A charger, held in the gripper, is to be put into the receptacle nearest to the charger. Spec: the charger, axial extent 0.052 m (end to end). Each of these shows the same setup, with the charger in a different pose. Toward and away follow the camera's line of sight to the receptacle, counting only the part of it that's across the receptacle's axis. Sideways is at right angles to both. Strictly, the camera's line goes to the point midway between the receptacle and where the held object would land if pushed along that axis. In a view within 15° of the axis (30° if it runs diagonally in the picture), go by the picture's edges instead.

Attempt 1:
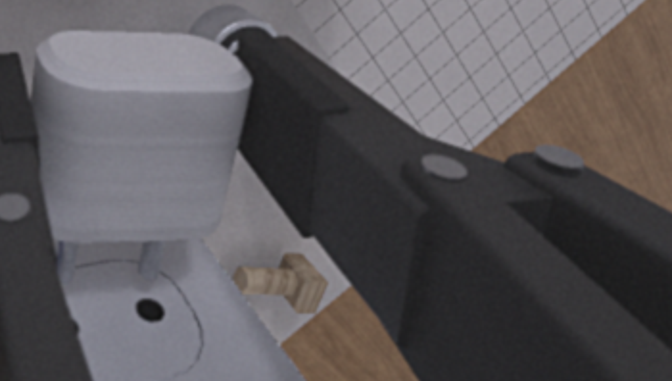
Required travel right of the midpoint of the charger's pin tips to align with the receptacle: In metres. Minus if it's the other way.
+0.001

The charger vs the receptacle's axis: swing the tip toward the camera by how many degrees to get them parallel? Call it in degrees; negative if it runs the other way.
-3.0

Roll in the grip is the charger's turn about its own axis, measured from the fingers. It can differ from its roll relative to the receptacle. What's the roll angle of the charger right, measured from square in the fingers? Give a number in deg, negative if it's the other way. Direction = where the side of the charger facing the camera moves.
+5.5

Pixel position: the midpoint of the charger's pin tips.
(105, 276)

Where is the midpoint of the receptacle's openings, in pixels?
(107, 319)

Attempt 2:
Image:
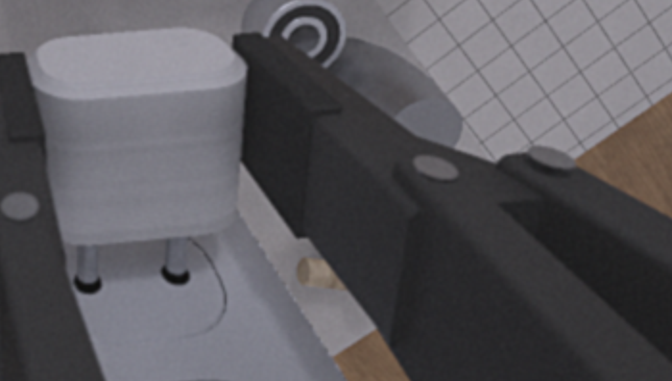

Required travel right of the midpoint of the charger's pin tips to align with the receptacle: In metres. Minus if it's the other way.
0.000

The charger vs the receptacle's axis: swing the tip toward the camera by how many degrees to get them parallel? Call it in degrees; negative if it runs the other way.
0.0

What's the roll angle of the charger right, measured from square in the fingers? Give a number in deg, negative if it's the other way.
0.0

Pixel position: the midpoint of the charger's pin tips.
(131, 272)

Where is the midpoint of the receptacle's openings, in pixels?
(131, 278)

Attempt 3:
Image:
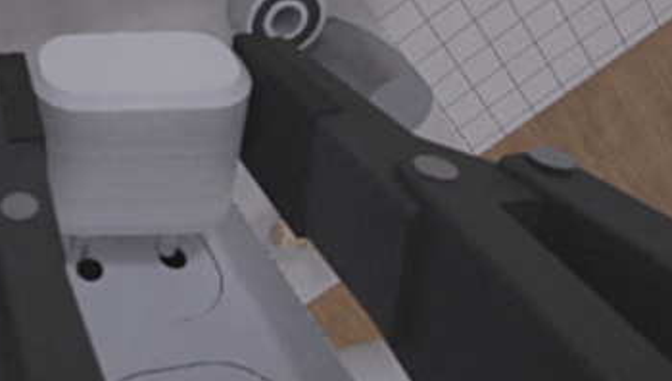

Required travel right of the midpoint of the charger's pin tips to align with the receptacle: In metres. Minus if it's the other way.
+0.002

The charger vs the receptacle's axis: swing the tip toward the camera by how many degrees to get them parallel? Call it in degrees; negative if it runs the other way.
+4.6

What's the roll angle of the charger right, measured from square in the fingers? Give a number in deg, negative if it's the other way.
-4.5

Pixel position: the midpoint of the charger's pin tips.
(122, 249)

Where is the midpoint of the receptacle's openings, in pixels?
(131, 263)

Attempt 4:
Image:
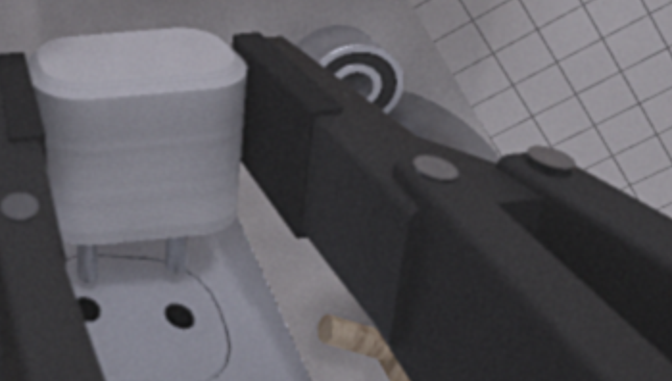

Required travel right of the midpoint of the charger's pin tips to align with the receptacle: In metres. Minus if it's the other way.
+0.001

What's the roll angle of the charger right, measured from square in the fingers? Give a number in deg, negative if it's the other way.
0.0

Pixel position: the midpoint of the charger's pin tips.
(131, 272)

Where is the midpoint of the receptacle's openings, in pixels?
(132, 312)

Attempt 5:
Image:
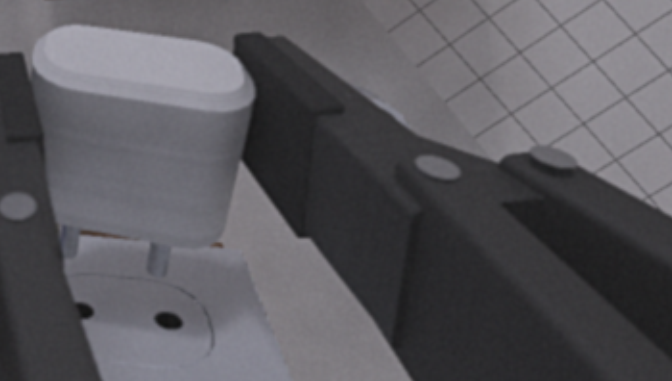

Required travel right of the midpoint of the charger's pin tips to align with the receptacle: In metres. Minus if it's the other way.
+0.003

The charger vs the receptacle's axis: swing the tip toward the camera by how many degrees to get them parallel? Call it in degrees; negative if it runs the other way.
+17.4

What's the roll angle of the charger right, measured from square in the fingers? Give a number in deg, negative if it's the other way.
-16.1

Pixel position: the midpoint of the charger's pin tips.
(111, 261)

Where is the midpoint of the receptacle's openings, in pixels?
(123, 315)

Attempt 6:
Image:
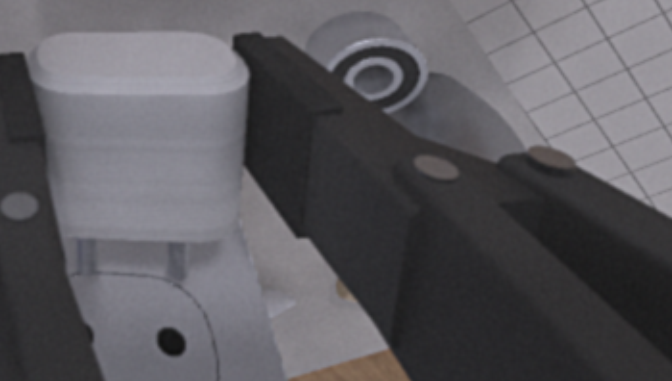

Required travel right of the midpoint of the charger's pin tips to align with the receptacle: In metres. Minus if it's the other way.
-0.001

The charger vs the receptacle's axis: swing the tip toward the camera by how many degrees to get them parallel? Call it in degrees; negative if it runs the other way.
-10.1

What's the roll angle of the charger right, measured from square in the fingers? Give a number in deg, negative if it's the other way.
-10.1

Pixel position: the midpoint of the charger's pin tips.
(131, 272)

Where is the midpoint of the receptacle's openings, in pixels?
(125, 338)

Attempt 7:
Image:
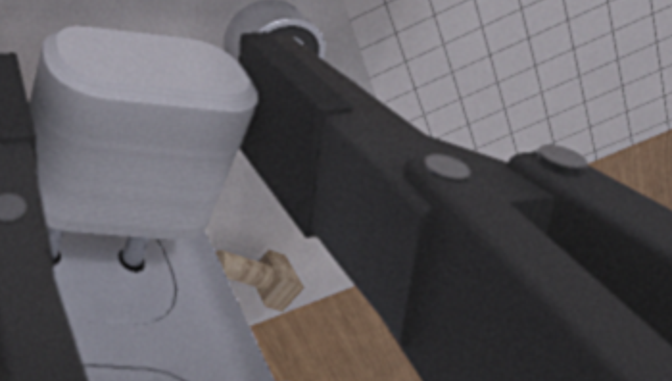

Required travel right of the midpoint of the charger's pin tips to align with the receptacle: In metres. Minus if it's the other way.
0.000

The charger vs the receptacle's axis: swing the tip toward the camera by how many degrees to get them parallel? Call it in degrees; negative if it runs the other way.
+0.1

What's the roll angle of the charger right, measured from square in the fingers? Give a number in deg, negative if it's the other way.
-0.7

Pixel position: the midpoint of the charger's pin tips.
(89, 255)

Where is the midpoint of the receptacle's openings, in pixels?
(89, 257)

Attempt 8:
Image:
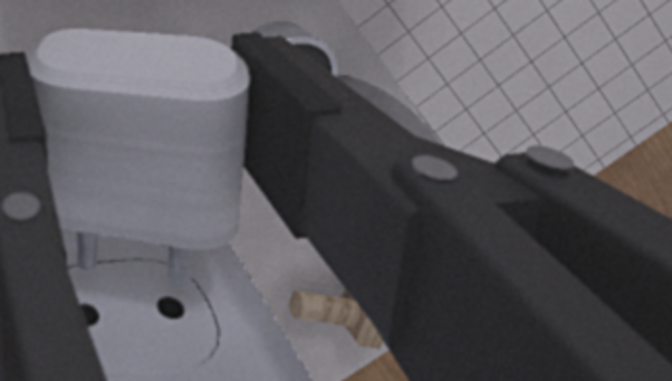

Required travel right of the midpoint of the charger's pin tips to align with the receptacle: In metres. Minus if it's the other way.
-0.001

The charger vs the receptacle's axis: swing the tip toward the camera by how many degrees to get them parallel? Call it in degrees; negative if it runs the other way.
+1.9

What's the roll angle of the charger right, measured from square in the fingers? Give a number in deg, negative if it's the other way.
-19.9

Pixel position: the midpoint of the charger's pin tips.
(131, 272)

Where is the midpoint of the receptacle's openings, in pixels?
(128, 311)
